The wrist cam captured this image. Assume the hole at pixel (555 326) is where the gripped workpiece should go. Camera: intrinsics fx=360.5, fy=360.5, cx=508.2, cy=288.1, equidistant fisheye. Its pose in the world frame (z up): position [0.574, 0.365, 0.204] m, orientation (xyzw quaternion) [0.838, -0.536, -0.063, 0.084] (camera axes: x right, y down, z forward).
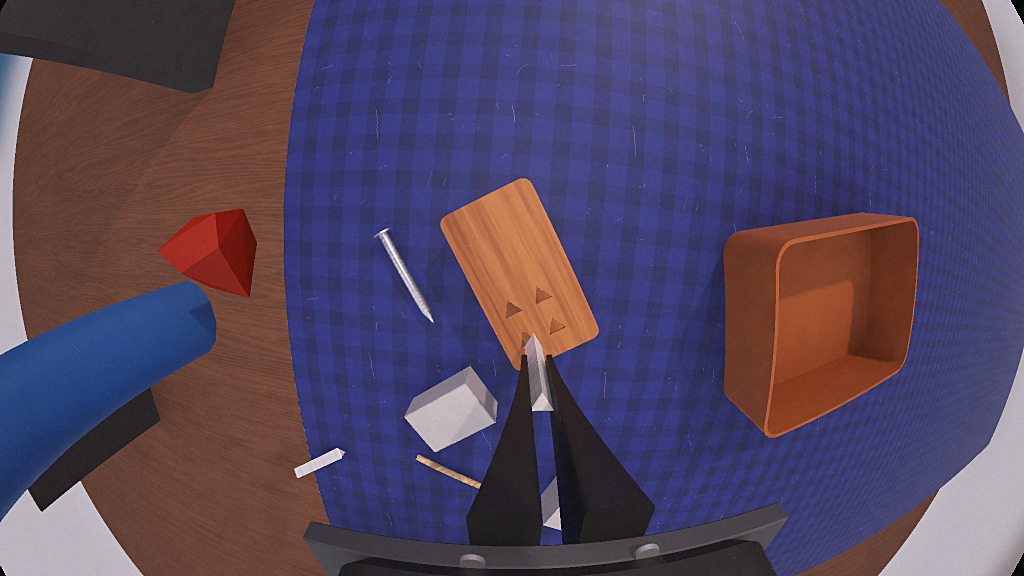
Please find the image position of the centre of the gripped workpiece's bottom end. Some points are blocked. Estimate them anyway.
(533, 341)
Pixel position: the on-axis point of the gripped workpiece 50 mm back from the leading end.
(539, 389)
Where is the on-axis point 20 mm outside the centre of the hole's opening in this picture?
(560, 339)
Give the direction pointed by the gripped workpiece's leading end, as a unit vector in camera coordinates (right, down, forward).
[0.02, -0.21, 0.98]
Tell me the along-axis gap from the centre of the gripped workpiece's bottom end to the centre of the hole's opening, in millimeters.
9.1 mm
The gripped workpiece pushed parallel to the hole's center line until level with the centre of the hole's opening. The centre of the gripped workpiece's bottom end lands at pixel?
(532, 335)
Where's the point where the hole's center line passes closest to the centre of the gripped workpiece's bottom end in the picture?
(557, 332)
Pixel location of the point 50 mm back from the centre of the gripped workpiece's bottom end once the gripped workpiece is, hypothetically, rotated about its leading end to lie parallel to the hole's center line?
(539, 389)
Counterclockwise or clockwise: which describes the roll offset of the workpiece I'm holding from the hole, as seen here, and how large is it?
Clockwise, 25.6°.
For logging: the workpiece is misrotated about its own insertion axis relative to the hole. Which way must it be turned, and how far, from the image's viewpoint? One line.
counterclockwise 25.6 degrees
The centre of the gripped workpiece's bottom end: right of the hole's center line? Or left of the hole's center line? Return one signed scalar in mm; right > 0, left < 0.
-12.9
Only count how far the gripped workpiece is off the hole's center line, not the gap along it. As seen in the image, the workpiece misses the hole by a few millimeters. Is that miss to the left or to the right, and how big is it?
To the left, 12.9 mm
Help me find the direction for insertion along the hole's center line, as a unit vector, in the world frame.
[0.00, 0.00, -1.00]
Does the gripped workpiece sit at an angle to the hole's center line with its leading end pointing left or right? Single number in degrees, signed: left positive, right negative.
0.0
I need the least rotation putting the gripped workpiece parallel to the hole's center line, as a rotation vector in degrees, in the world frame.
[0, 0, 0]
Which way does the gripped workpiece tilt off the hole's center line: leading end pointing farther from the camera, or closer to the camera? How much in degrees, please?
0.0°
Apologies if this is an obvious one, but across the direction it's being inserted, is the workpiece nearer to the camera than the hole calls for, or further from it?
further
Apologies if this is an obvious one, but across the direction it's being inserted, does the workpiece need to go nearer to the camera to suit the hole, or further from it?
nearer
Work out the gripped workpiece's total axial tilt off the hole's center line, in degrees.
0.0°
